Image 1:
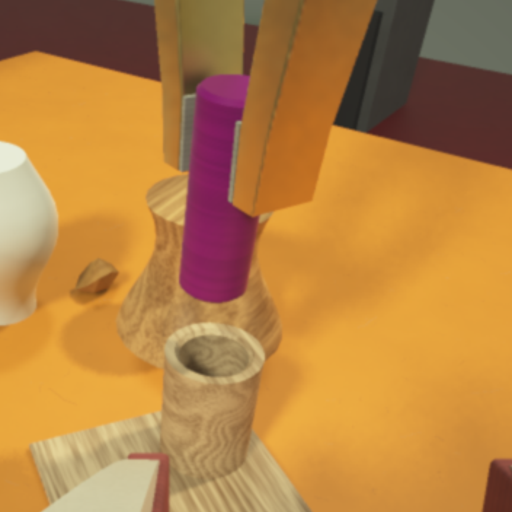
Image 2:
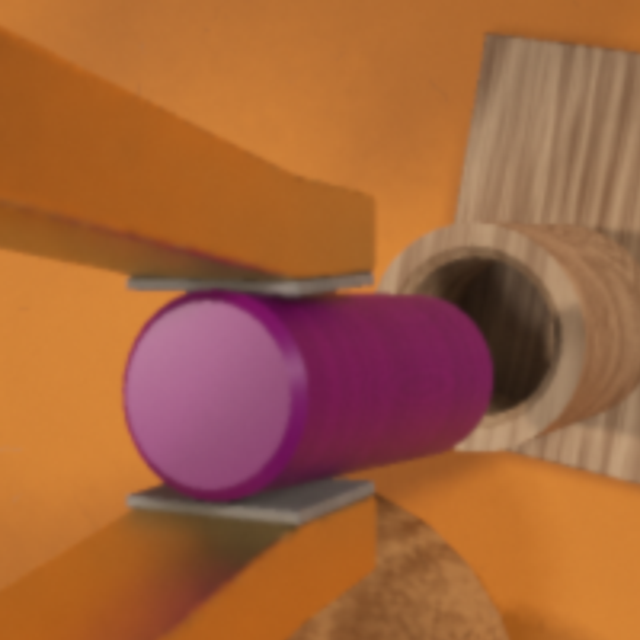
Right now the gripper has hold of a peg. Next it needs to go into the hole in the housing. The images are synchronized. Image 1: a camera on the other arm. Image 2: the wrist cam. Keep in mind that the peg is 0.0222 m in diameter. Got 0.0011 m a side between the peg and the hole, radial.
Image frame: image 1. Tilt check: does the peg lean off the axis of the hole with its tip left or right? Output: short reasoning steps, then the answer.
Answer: Tip at [212, 285]
50 mm back along its center line: [233, 130]
If it were straight, that would be at [228, 127]
The difference has a component of 5.0 px right
At about 3.68 px/mm, that's 5.0 / 3.68 = 1.4 mm
Its rear end leans asin(1.4 / 50) = 2° that way, so its tip points left
=> Left

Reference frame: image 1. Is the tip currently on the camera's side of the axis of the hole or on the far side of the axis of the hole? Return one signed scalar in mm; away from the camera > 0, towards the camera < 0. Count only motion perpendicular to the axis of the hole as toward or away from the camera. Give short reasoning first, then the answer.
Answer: Image 1: tip at [212, 285], hole at [214, 351]
Image 2: tip at [419, 375], hole at [473, 336]
Let g be the gap along the axis, d the offset away from image 1's camera, and s the offset to the right in image 1
s ≈ -3.1 mm
In image 1 it looks 21.1 mm out along the axis: 0.8 g + 0.6 d + 0.01 s = 21.1
In image 2 it looks 3.9 mm across the axis (down is positive): 0.64 d - 0.77 s = 3.9
Solving: g = 24.6 mm, d = 2.4 mm
=> 2.4

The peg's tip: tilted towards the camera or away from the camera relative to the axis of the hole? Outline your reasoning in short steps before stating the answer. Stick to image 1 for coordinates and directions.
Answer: If it were straight, the peg would be seen about 59° from end-on
It's seen about 57° from end-on
Its rear end leans 59 - 57 = 2° towards the camera, so its tip points away from the camera
=> Away
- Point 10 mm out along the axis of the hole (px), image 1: [217, 328]
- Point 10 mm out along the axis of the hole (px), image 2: [450, 340]
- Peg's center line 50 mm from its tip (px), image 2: [254, 390]
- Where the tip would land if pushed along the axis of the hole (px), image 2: [478, 362]
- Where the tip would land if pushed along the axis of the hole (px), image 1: [206, 346]

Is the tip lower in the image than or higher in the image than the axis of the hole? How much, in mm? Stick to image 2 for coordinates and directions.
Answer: Lower, 3.9 mm

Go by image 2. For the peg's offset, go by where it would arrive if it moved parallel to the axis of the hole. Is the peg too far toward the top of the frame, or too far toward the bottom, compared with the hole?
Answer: Too far toward the bottom
